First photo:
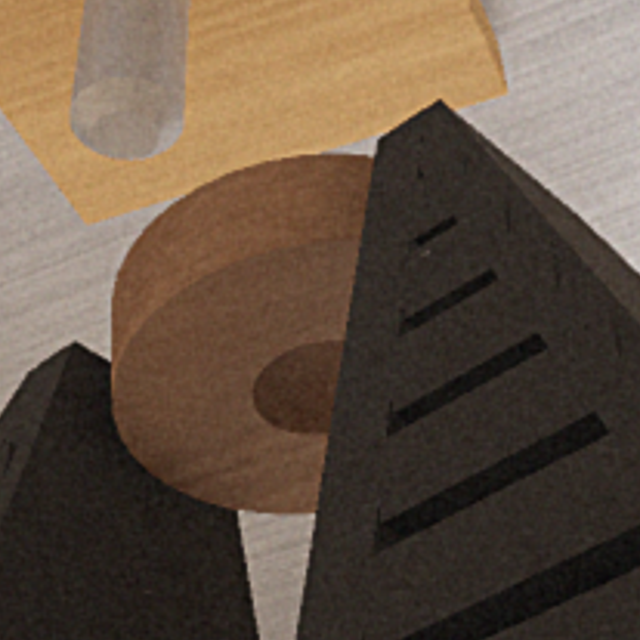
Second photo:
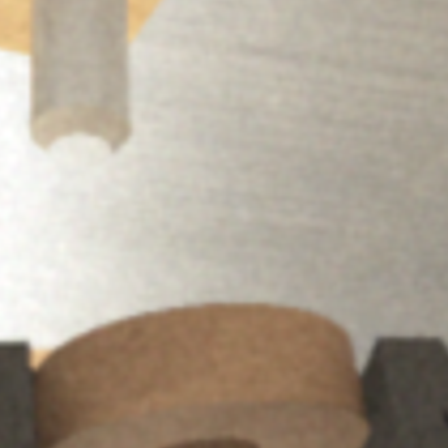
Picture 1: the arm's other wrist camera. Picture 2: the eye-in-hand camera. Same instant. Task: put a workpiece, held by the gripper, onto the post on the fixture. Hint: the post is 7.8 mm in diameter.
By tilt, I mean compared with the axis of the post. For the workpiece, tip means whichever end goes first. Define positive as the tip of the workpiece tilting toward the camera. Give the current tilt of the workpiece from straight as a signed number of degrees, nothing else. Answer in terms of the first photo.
-2
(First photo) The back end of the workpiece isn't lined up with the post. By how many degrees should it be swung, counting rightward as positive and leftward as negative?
-4°
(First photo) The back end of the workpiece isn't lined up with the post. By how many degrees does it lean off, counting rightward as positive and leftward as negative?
+4°
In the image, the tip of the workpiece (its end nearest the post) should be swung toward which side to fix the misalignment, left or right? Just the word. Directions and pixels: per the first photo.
right
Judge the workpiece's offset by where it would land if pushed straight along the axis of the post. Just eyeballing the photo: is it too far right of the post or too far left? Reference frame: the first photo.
It's too far right.
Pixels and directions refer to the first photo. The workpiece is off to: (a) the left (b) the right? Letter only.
b
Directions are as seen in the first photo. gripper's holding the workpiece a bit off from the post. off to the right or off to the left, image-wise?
to the right
